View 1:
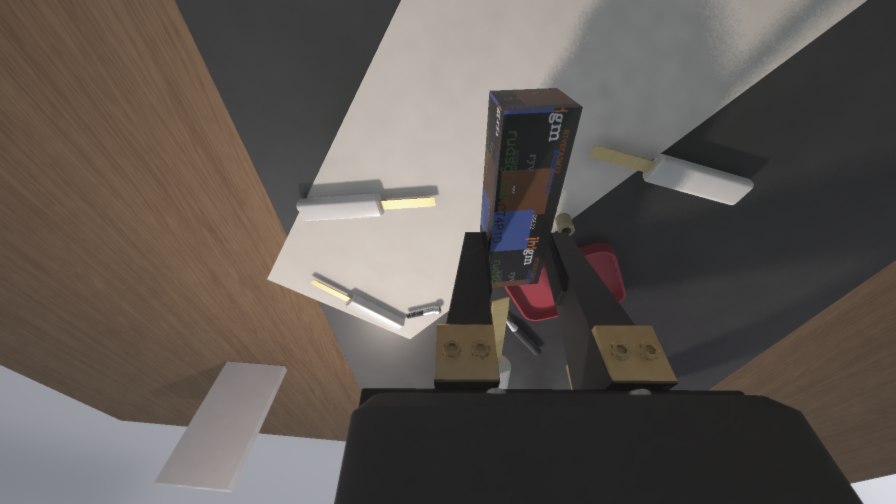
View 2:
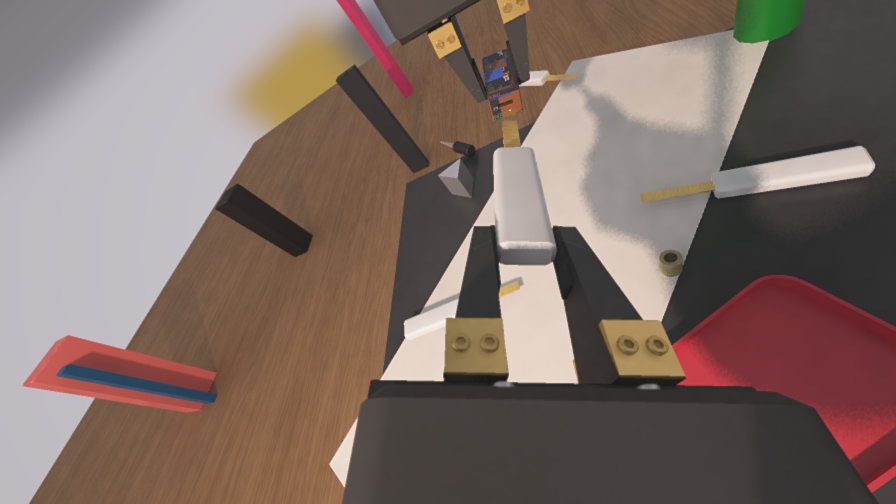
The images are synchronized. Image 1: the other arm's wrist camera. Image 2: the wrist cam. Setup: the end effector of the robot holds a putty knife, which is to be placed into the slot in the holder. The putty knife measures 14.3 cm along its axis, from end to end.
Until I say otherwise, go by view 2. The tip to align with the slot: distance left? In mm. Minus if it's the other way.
0
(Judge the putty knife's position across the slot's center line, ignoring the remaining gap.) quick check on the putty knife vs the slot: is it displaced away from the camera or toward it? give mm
away from the camera, 2 mm
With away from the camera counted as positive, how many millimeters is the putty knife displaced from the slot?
2 mm
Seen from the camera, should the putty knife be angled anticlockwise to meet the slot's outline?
Yes
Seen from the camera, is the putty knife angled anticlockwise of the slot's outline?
No
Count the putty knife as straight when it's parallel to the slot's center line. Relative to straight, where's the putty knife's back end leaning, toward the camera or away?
It's leaning toward the camera.
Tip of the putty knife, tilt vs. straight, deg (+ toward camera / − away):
-7°
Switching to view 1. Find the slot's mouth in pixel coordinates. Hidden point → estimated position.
[506, 270]
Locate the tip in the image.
[501, 299]
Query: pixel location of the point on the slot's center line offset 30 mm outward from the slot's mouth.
[500, 309]
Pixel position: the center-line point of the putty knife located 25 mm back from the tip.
[496, 331]
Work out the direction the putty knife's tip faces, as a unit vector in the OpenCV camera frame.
[0.00, -0.83, -0.55]
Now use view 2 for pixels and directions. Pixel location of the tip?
[509, 121]
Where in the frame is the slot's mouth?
[505, 104]
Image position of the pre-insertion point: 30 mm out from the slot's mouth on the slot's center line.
[509, 123]
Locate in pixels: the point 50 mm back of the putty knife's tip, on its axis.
[513, 152]
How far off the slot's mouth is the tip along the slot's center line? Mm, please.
23 mm
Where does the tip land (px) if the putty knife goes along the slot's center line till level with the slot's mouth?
[506, 106]
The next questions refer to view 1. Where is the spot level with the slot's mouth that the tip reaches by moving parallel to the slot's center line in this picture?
[505, 268]
